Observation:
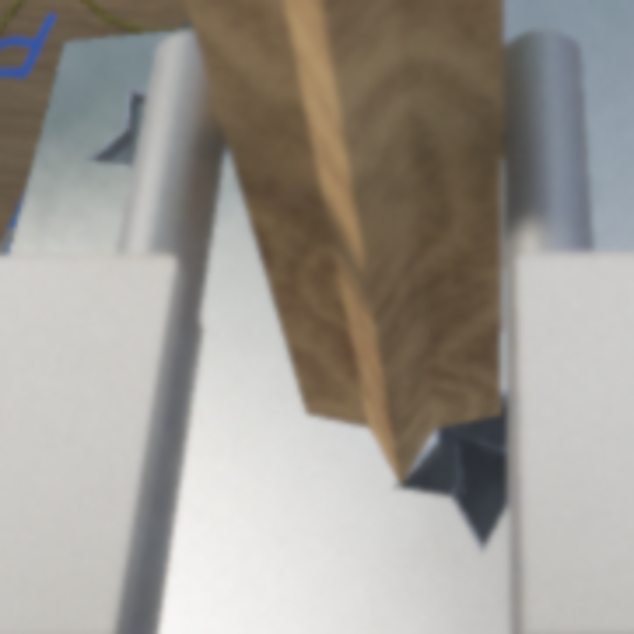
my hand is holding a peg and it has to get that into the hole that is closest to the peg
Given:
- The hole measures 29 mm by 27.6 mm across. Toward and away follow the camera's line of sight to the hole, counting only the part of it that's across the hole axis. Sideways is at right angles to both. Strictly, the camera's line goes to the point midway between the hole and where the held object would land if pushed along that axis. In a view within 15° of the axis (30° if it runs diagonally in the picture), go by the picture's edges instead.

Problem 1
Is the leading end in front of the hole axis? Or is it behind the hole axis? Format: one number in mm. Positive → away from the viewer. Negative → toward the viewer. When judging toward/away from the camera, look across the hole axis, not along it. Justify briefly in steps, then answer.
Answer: Leading end at (404, 386), hole at (482, 452)
Gap along the axis ≈ 38.2 mm
Pushed straight in, it lands at (451, 475)
Its miss has a component of 5.0 px toward the viewer
Scale that way ≈ 5.72 px/mm
Offset = 5.0 / 5.72 = 0.9 mm
So: -0.9
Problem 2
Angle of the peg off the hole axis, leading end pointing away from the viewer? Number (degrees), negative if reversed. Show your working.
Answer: Leading end at (404, 386)
50 mm back along its center line: (382, 218)
If it were straight, that would be at (317, 220)
The difference has a component of 25.8 px toward the viewer
At about 7.11 px/mm, that's 25.8 / 7.11 = 3.6 mm
Its top leans asin(3.6 / 50) = 4° that way, so its leading end points away from the viewer
So: 4
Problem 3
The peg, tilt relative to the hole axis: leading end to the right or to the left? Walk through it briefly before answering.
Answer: Leading end at (404, 386)
50 mm back along its center line: (382, 218)
If it were straight, that would be at (317, 220)
The difference has a component of 58.9 px to the right
At about 8.54 px/mm, that's 58.9 / 8.54 = 6.9 mm
Its top leans asin(6.9 / 50) = 8° that way, so its leading end points to the left
So: left
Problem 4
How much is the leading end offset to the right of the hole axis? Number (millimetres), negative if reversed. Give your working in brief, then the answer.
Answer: Leading end at (404, 386), hole at (482, 452)
Gap along the axis ≈ 38.2 mm
Pushed straight in, it lands at (451, 475)
Its miss has a component of 38.4 px to the left
Scale that way ≈ 5.94 px/mm
Offset = 38.4 / 5.94 = 6.5 mm
So: -6.5
